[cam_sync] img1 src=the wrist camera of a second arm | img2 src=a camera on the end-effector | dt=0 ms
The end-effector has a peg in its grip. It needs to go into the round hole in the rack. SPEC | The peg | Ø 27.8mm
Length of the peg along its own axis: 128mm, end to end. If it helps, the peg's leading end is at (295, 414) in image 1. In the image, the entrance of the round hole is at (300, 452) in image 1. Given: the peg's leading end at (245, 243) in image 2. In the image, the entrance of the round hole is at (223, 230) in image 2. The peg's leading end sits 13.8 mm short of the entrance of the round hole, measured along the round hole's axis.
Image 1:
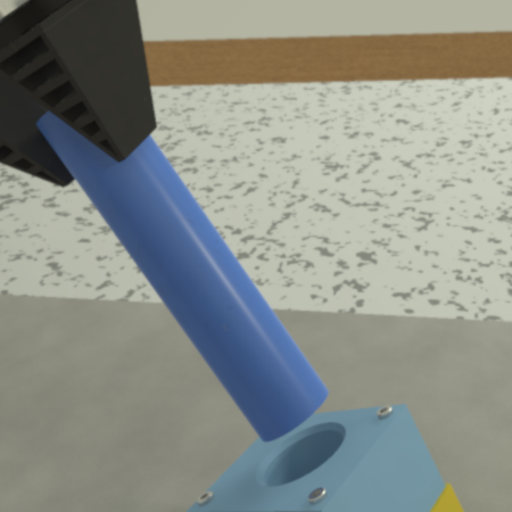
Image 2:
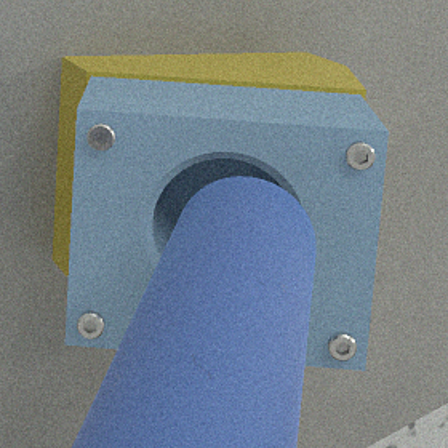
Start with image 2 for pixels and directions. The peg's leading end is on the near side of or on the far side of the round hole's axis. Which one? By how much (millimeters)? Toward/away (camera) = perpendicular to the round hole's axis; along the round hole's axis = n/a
2 mm to the near side

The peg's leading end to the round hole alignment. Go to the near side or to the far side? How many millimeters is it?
2 mm to the far side

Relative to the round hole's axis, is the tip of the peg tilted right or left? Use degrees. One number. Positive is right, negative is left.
9

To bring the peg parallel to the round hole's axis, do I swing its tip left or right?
Left

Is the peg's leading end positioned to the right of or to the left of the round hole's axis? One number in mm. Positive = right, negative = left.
4

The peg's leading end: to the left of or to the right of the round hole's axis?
Right
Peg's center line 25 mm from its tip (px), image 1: (254, 356)
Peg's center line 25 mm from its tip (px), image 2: (230, 296)
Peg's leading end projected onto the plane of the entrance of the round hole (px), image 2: (241, 220)
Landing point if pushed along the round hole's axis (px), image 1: (312, 447)

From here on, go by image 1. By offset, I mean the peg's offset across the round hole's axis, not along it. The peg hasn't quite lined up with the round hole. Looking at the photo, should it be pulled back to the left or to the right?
It should be pulled back to the left.

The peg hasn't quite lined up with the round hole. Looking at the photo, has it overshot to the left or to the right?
It has overshot to the right.
